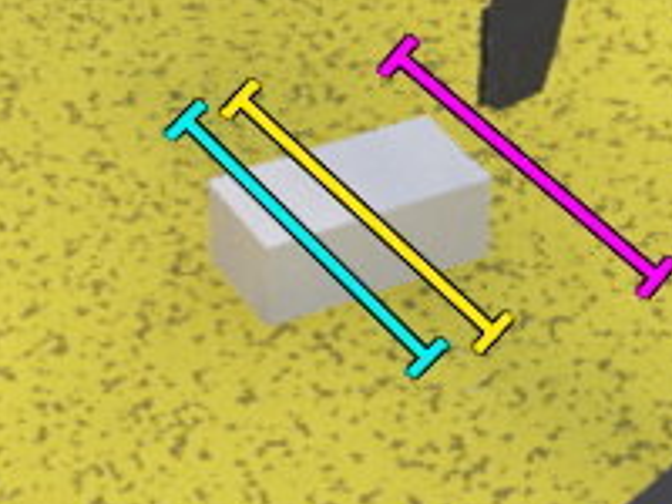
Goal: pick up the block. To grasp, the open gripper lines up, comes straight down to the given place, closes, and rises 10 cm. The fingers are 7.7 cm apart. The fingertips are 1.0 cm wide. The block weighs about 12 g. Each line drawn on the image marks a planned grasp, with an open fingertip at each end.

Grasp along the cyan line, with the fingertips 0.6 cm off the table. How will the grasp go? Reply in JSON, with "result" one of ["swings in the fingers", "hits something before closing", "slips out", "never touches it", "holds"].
{"result": "holds"}
